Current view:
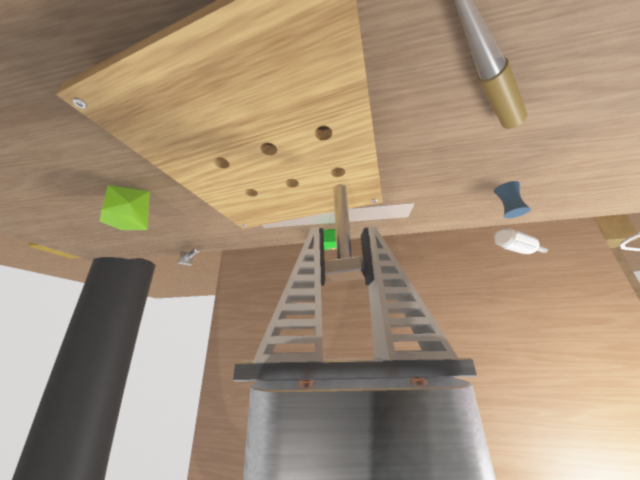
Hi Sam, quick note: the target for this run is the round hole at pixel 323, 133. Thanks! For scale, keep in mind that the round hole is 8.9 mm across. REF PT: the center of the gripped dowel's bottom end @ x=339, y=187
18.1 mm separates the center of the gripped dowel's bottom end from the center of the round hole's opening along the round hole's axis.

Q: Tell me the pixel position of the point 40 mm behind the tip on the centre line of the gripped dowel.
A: x=344, y=258
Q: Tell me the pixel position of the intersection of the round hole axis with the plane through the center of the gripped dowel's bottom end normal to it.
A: x=324, y=162
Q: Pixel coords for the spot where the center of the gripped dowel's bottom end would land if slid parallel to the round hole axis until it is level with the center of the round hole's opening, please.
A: x=337, y=161
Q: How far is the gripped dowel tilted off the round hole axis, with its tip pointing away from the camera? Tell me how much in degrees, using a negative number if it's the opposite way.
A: 0
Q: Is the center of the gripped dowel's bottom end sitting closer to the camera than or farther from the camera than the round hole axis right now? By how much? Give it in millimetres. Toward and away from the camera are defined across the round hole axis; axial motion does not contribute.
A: farther, 19.9 mm
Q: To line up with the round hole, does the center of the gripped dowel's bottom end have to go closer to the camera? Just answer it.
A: yes
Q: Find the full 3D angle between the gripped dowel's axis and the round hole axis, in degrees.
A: 0 degrees
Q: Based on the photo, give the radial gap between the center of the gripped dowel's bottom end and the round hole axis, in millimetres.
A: 21.0 mm
